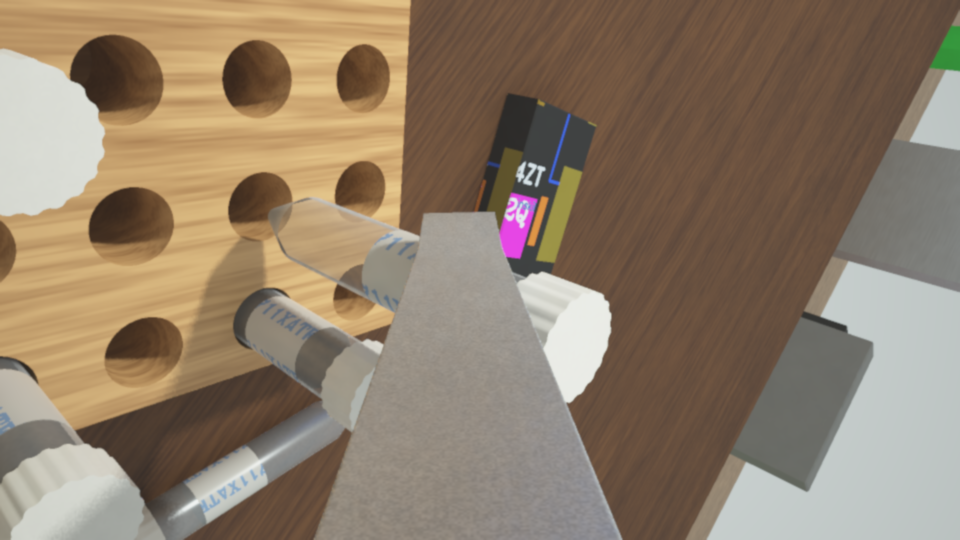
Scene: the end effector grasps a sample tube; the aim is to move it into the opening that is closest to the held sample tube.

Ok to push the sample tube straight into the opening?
Yes. It's lined up and straight, so slide it straight in.
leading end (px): [275, 215]
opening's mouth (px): [261, 207]
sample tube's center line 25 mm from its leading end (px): [343, 245]
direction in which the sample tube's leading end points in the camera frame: [-0.73, -0.29, 0.62]
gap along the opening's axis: 5 mm
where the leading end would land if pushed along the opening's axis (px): [262, 209]
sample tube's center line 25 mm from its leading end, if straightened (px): [343, 248]
